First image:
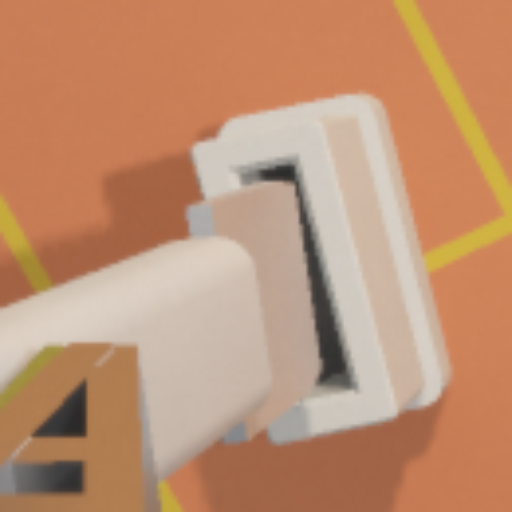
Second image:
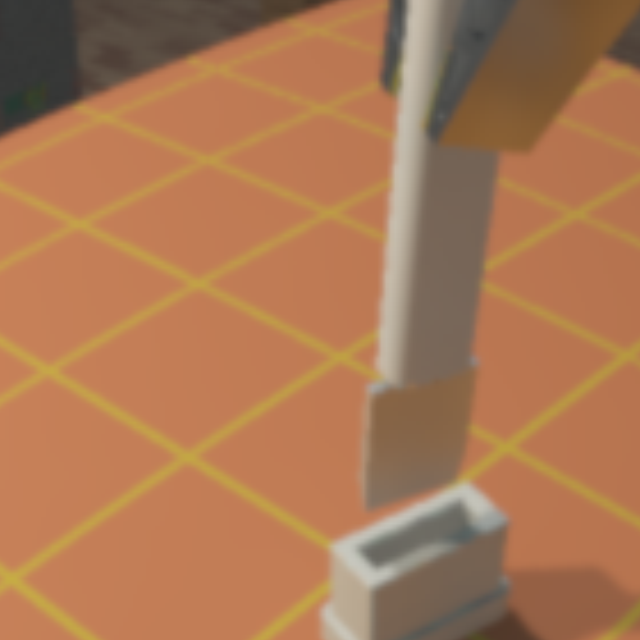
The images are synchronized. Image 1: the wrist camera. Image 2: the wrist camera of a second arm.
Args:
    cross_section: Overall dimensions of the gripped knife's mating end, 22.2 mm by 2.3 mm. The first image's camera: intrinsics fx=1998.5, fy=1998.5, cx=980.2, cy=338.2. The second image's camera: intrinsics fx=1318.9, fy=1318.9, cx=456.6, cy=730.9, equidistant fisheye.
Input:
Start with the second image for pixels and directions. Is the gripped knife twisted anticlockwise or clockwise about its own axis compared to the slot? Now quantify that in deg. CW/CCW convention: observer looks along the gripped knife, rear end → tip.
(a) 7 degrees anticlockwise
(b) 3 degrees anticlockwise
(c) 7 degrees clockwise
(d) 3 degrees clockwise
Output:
c
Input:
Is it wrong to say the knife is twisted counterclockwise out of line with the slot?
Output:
Yes
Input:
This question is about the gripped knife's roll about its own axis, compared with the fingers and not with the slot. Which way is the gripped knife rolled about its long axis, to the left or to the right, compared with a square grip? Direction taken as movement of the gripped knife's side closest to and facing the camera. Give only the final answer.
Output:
right
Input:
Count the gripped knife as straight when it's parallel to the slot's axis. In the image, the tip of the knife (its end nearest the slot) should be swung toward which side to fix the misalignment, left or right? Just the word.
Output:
right
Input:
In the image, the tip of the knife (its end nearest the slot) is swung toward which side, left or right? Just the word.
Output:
left
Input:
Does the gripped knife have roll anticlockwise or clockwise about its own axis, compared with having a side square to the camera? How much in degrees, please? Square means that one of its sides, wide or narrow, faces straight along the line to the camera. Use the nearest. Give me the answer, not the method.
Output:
34 degrees anticlockwise
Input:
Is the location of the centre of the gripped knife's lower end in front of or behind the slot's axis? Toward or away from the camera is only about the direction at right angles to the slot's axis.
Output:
behind
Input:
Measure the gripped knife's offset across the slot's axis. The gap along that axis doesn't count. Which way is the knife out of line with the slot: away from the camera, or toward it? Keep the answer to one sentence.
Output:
It is out of line away from the camera.
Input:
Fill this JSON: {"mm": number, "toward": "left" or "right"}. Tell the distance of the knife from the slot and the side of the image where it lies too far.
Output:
{"mm": 2.7, "toward": "left"}
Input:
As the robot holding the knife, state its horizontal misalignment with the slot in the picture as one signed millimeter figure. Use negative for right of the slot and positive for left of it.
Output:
+2.7 mm
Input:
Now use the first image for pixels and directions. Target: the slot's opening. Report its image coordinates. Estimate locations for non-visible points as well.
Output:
(294, 284)
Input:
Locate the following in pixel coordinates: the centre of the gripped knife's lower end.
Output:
(302, 277)
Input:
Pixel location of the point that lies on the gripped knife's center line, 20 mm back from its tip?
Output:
(249, 307)
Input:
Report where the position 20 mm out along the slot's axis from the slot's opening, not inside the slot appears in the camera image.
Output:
(248, 309)
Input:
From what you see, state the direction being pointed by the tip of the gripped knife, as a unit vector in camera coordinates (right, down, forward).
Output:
[-0.07, -0.17, 0.98]
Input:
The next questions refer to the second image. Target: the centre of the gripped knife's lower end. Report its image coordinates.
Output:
(410, 495)
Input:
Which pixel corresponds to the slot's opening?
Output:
(421, 531)
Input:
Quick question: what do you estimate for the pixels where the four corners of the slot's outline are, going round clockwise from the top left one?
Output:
(359, 548), (464, 499), (482, 516), (377, 566)
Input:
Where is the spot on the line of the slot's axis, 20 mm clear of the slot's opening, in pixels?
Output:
(427, 455)
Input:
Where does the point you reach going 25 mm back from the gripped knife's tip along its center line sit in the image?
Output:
(420, 396)
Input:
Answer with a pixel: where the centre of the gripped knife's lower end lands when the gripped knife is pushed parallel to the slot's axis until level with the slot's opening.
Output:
(408, 525)
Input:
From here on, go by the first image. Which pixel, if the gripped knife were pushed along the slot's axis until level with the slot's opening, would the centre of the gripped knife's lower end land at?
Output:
(319, 268)
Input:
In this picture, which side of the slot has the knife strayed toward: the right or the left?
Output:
It has strayed toward the right.
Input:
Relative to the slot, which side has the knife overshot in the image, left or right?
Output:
Right
